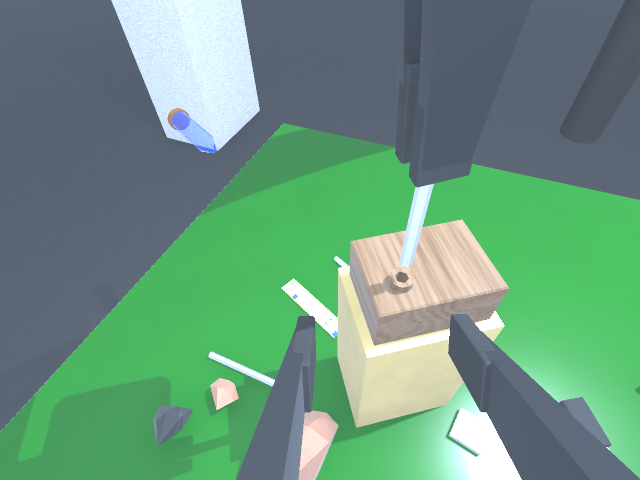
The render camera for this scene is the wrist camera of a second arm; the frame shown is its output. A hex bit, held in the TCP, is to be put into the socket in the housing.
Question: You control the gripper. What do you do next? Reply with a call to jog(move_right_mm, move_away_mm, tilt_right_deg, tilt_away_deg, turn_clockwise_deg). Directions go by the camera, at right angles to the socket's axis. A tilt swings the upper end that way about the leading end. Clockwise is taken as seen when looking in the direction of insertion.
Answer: jog(-0.2, -0.1, 0, 1, 0)
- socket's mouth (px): (401, 277)
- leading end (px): (405, 263)
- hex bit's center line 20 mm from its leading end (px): (413, 230)
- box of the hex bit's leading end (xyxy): [399, 258, 412, 268]
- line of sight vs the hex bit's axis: 38°
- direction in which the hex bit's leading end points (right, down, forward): [0.04, 0.65, 0.76]
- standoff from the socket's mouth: 9.9 mm
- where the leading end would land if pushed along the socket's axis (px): (402, 277)
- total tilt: 1°
